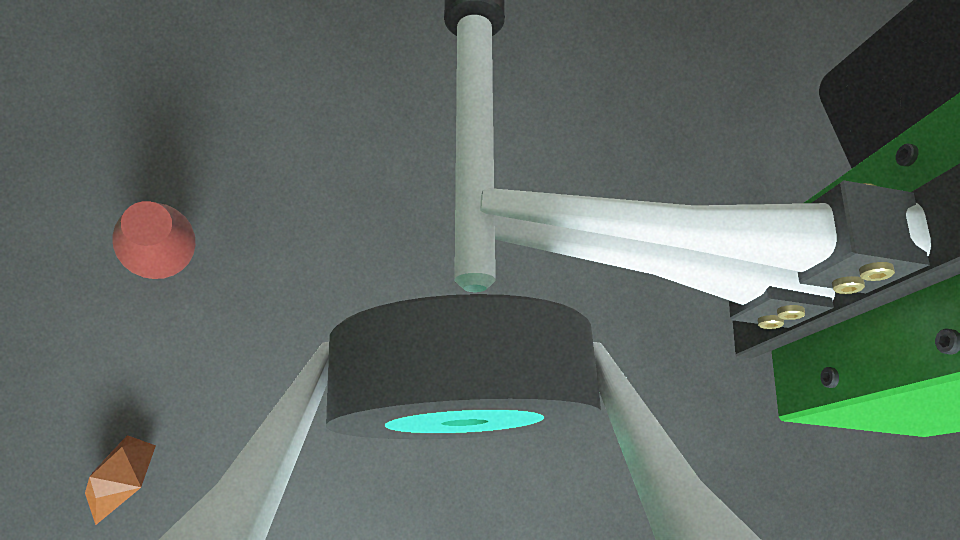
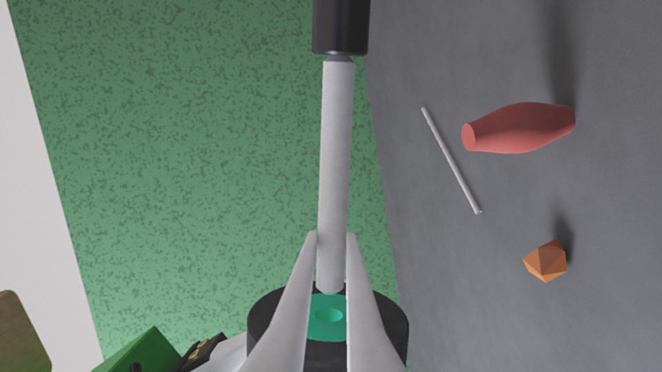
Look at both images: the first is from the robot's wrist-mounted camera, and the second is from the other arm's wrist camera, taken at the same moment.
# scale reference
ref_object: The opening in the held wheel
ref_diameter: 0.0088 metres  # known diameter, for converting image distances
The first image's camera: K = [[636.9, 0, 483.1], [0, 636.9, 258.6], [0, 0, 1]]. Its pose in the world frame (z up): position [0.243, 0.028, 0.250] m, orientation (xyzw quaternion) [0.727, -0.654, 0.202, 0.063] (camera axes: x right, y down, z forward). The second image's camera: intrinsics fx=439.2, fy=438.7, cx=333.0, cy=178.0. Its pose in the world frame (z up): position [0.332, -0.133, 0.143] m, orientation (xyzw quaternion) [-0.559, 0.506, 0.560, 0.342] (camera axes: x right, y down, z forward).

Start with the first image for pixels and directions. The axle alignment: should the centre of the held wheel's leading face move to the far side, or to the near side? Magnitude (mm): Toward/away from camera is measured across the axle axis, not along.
0.5 mm to the far side
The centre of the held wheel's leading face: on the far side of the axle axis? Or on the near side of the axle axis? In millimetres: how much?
0.5 mm to the near side
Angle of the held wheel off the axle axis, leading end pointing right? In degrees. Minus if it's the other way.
-3
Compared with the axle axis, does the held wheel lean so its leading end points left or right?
left
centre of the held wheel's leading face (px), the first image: [461, 334]
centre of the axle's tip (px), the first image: [475, 288]
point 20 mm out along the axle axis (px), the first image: [475, 388]
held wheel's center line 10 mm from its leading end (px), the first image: [463, 385]
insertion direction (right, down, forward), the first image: [-0.01, -0.93, 0.37]
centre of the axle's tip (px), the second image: [329, 291]
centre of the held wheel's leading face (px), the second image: [328, 314]
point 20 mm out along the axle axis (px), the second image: [327, 349]
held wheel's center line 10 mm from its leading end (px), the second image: [327, 343]
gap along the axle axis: 9.6 mm
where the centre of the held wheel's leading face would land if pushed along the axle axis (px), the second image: [329, 286]
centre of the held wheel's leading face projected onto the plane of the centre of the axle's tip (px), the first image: [461, 287]
